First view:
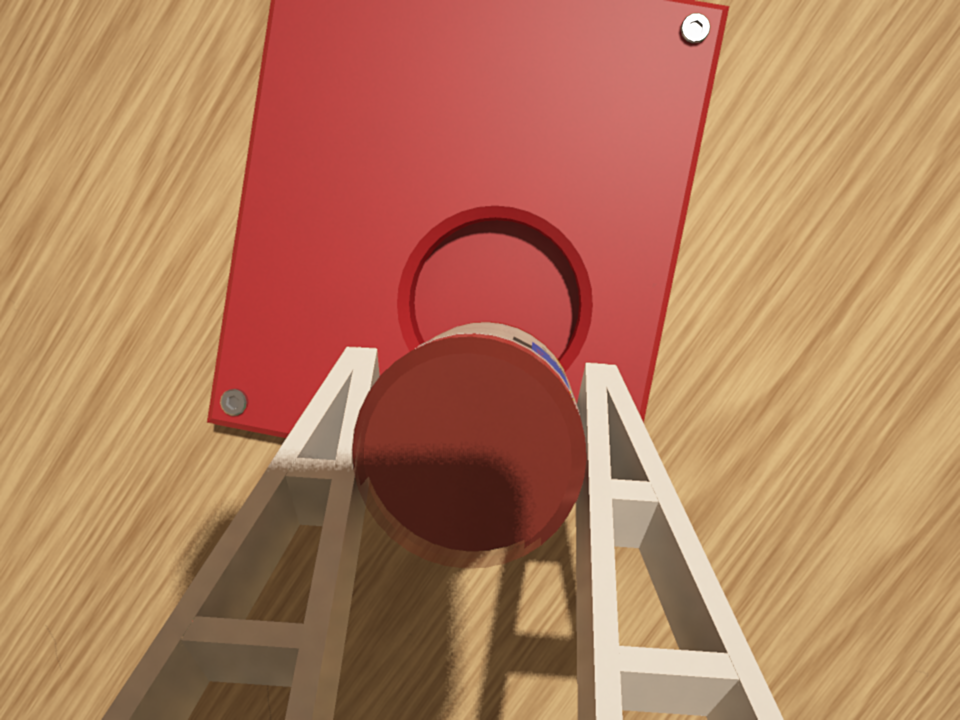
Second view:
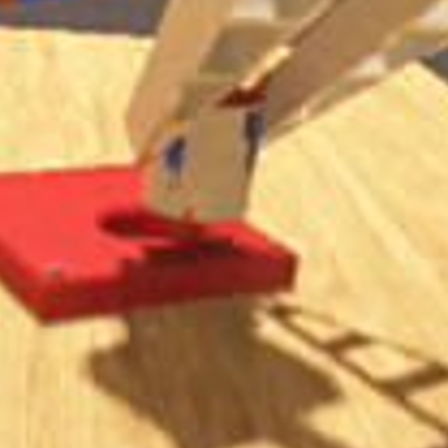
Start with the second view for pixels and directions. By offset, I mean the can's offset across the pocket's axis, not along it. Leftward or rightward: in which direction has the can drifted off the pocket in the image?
Rightward
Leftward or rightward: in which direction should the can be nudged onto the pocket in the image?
Leftward
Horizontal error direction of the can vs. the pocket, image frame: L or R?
R
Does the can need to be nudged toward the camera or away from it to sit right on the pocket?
Away from it
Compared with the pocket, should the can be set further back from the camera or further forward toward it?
Further back
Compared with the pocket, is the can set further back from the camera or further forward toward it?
Further forward
